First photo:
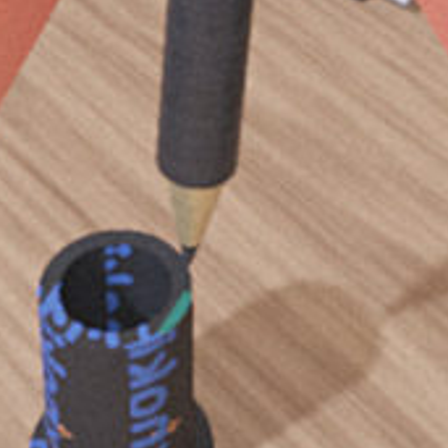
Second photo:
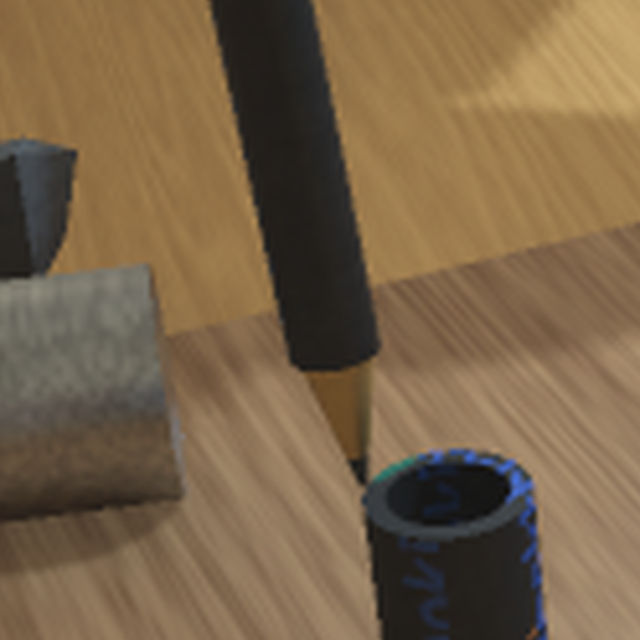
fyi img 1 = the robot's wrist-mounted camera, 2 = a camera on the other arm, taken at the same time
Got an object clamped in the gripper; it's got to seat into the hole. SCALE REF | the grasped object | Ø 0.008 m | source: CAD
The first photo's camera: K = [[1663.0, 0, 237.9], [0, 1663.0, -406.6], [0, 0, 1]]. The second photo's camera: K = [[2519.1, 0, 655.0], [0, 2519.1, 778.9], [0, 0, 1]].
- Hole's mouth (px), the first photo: [115, 287]
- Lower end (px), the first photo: [188, 262]
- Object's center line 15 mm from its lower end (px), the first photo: [198, 143]
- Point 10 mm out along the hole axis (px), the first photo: [112, 208]
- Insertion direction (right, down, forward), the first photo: [0.00, 0.92, 0.40]
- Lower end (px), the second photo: [363, 484]
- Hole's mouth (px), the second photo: [447, 493]
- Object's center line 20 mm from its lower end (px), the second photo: [319, 276]
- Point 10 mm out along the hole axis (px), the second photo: [436, 393]
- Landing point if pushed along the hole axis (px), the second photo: [365, 496]
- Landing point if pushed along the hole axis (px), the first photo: [188, 271]

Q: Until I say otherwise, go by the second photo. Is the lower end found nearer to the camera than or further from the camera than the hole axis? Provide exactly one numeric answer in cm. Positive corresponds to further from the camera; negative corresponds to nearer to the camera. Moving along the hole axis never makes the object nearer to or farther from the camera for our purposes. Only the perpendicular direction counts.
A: 0.1

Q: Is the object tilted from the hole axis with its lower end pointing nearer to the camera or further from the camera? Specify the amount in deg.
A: 2° nearer
